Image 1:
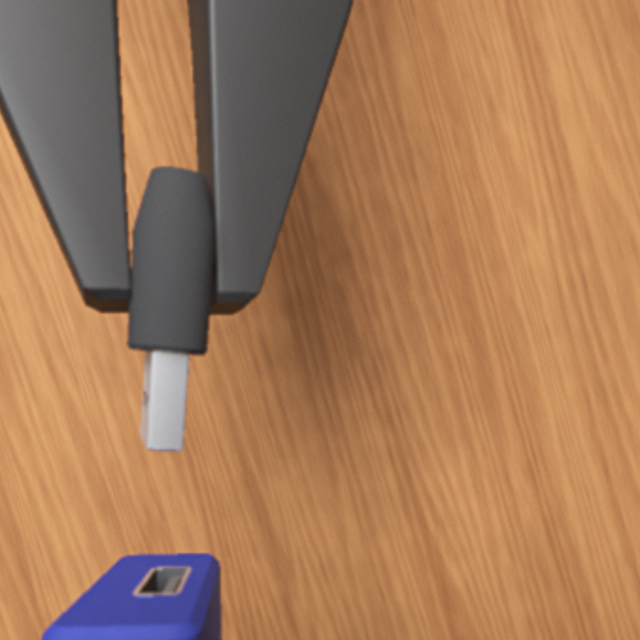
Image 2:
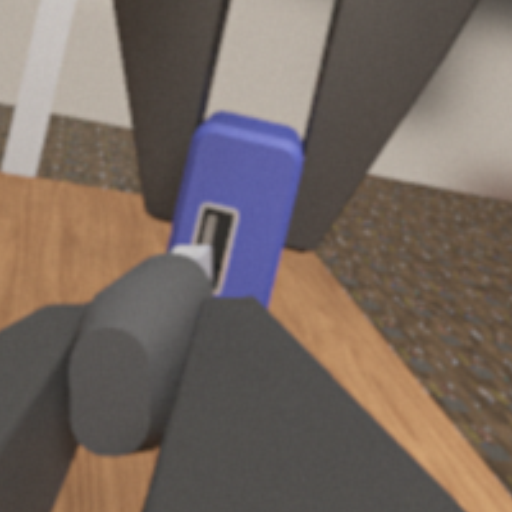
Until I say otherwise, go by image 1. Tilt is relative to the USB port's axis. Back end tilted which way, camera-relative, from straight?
Toward the camera.
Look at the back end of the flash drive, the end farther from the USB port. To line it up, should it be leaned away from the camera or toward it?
Away
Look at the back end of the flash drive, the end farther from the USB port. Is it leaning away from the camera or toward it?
Toward it
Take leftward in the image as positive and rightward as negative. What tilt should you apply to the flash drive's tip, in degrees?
-5°
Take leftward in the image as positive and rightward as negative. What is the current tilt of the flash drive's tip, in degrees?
5°
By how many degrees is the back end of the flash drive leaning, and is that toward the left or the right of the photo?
5°, toward the right.
